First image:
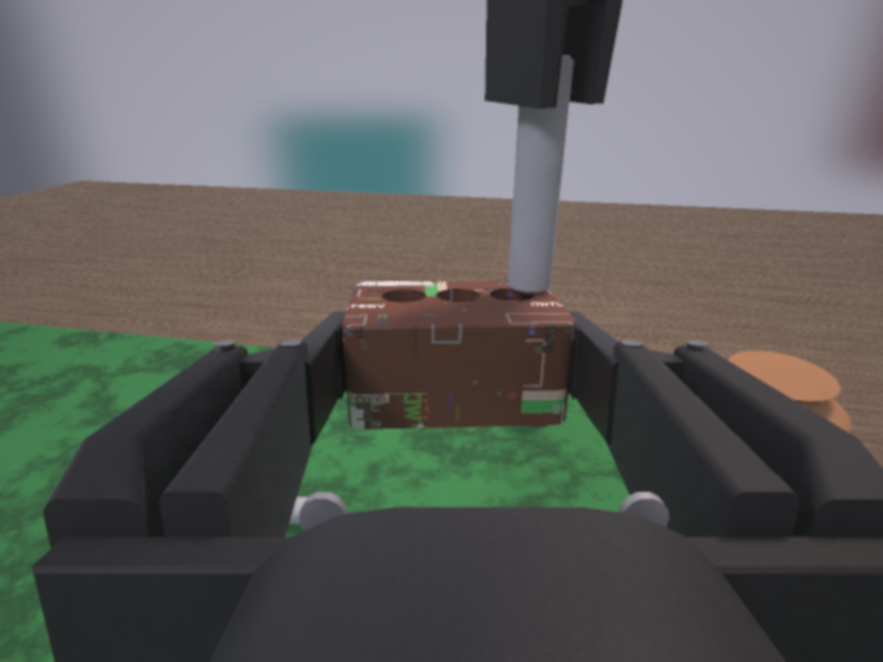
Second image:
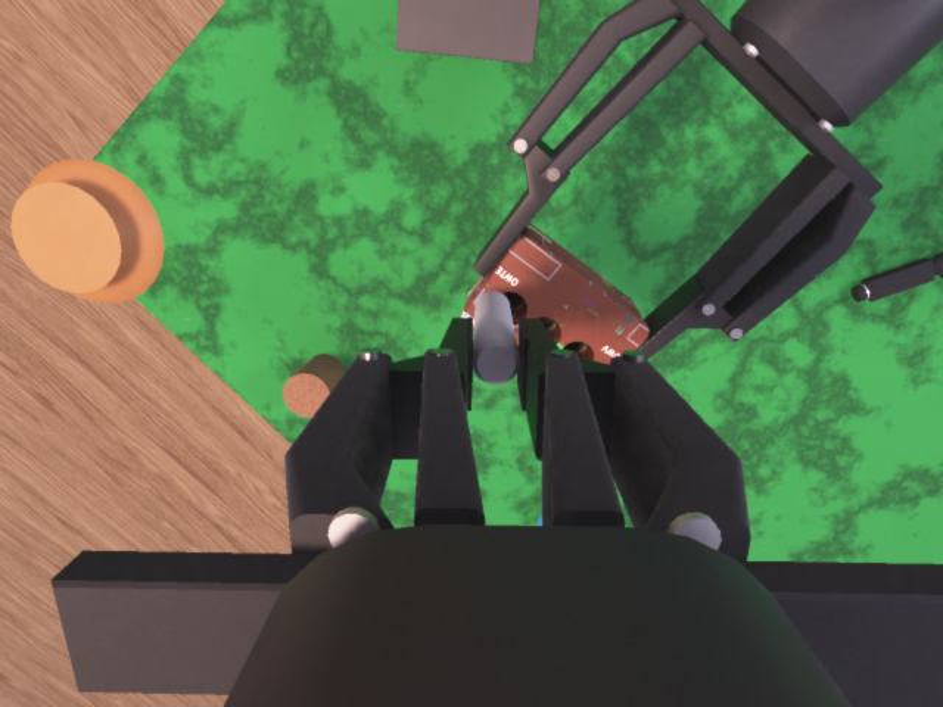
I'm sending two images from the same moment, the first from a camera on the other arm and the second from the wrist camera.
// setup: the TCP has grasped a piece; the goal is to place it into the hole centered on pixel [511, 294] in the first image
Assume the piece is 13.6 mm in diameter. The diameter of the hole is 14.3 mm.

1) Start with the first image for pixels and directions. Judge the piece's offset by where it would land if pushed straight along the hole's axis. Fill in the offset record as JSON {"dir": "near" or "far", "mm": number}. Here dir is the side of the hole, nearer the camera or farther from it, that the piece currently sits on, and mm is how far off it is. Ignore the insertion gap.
{"dir": "far", "mm": 4.1}

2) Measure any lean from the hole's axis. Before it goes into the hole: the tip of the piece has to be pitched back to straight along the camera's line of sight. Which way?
Toward the lens

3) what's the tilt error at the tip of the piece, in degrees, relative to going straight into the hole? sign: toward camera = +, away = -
-6°

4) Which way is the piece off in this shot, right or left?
It's off to the right.

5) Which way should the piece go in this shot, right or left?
It should go left.

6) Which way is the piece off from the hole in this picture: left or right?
right
